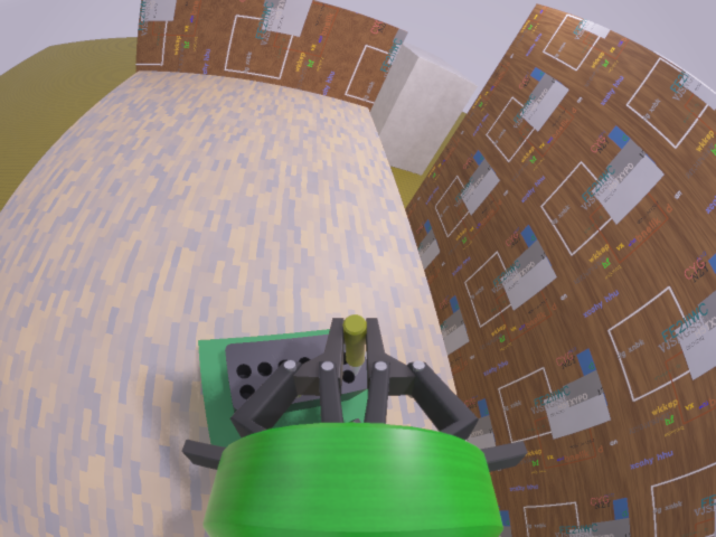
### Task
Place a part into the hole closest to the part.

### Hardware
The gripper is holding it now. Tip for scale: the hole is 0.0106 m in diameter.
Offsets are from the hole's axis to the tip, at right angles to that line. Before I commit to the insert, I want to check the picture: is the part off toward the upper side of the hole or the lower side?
It's off toward the lower side in the picture.
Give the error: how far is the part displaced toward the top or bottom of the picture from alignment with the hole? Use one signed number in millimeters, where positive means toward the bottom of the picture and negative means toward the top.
+2.8 mm
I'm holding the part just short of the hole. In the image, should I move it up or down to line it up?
up
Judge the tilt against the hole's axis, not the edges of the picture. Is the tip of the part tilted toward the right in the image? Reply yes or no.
yes
